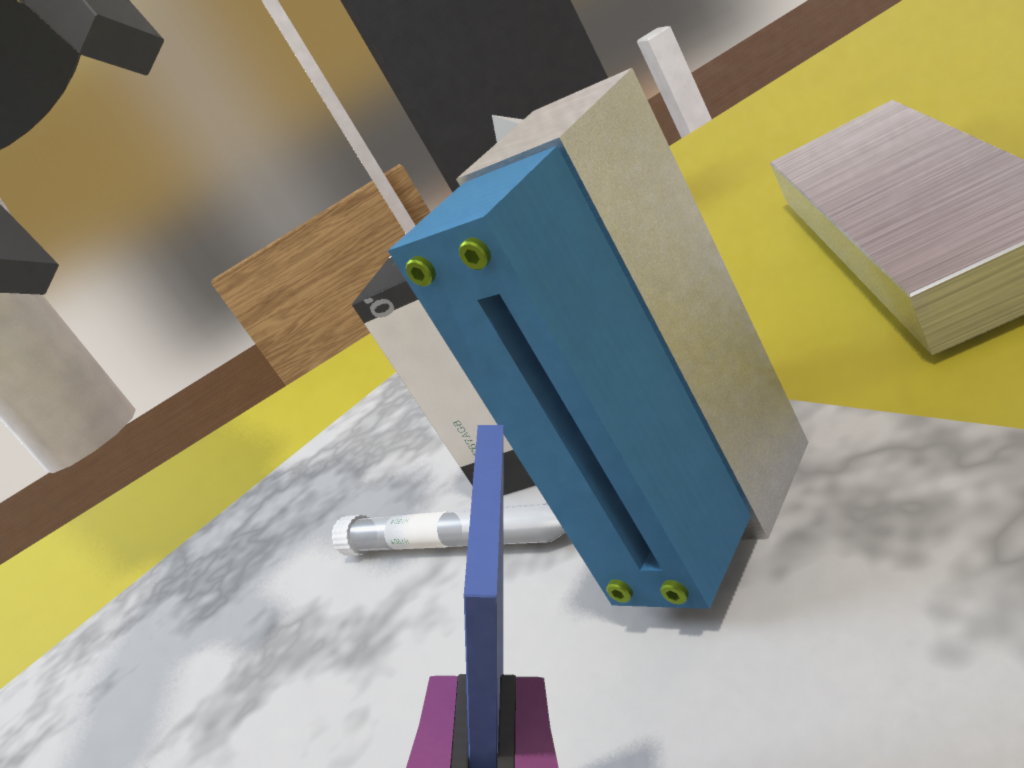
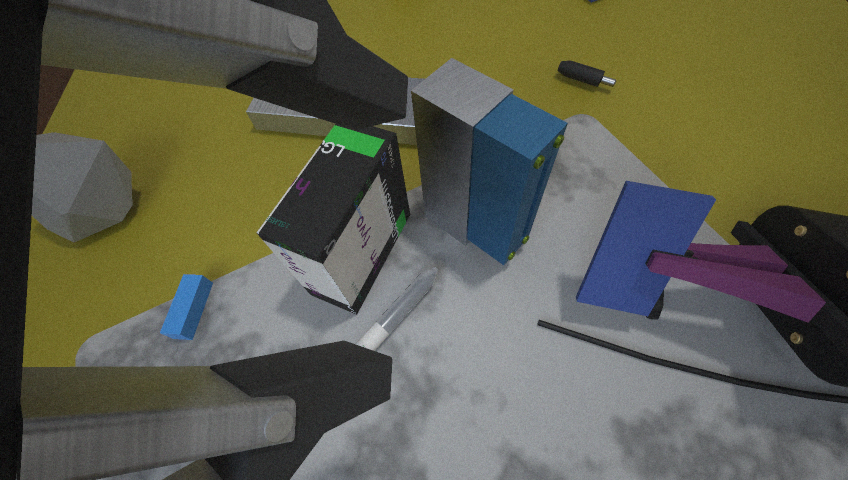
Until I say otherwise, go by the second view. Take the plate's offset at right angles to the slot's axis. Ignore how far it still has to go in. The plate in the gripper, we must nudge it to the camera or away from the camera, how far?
To the camera, 2 mm.
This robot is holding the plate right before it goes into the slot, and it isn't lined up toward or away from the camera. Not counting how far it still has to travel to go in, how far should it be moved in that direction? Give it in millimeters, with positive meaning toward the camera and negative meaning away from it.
+2 mm
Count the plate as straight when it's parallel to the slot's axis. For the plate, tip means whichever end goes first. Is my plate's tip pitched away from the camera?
No.
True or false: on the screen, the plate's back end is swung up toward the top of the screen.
True
